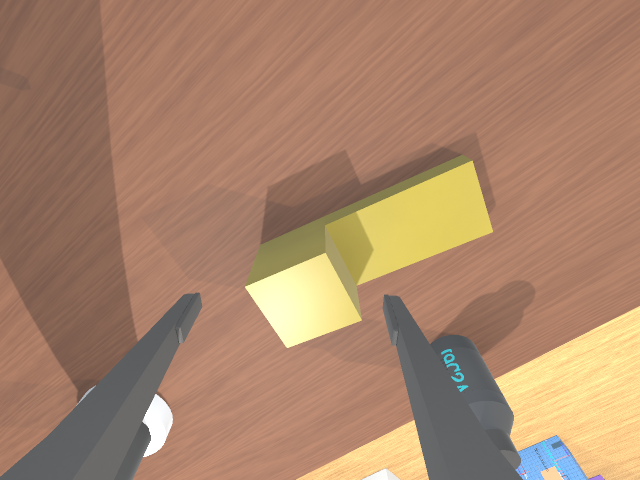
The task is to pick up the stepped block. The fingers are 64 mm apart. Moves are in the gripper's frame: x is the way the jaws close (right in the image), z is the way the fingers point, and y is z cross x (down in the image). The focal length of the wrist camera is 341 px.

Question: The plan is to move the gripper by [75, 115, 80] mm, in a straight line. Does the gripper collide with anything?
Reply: No

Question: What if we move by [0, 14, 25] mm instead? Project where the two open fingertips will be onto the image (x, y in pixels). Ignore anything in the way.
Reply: [224, 291] and [370, 292]

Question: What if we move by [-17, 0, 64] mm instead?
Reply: [209, 226] and [331, 227]
